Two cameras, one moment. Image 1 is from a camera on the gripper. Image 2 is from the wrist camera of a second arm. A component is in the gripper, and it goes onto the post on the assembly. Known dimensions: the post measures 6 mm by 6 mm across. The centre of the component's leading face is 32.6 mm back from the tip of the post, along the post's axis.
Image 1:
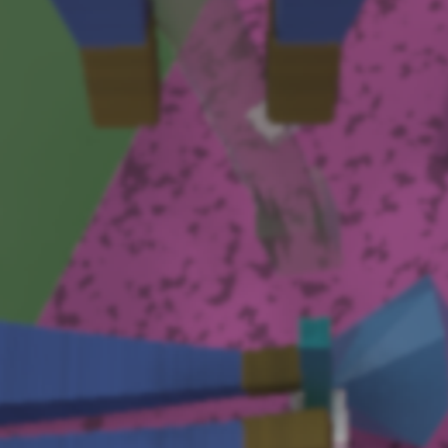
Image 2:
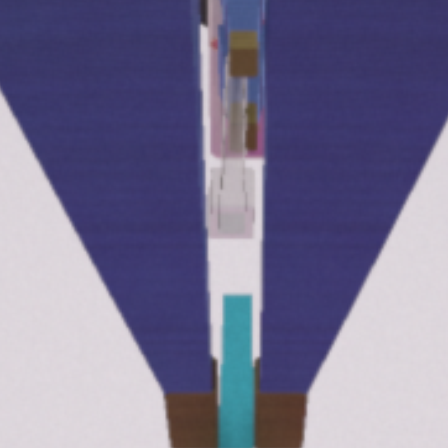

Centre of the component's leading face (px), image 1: [308, 243]
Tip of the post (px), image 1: [314, 332]
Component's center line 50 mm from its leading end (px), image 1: [227, 75]
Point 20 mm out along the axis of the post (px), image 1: [311, 286]
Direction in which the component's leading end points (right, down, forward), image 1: [0.27, 0.54, 0.80]
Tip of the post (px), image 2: [237, 305]
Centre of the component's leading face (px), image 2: [231, 223]
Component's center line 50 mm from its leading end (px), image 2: [234, 103]
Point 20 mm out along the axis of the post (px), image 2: [238, 252]
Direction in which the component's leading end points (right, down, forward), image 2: [-0.01, 0.81, -0.59]
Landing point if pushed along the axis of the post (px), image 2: [229, 305]
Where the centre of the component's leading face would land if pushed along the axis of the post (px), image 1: [313, 323]
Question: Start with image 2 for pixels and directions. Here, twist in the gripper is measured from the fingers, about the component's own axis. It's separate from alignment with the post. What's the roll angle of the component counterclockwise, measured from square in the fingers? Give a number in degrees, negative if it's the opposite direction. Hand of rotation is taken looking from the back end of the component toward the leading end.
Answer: 0
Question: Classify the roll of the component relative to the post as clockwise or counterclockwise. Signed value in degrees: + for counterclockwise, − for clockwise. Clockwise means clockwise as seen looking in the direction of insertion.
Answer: 0
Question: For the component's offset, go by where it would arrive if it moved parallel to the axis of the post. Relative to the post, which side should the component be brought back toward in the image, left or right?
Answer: Right
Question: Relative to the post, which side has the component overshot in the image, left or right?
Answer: Left
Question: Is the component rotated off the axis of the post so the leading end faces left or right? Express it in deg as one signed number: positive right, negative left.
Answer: 0
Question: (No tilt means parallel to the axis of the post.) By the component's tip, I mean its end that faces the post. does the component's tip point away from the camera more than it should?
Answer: yes
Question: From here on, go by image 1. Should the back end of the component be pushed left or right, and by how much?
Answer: Right, 10°
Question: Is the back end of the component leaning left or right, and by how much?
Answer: Left, 10°
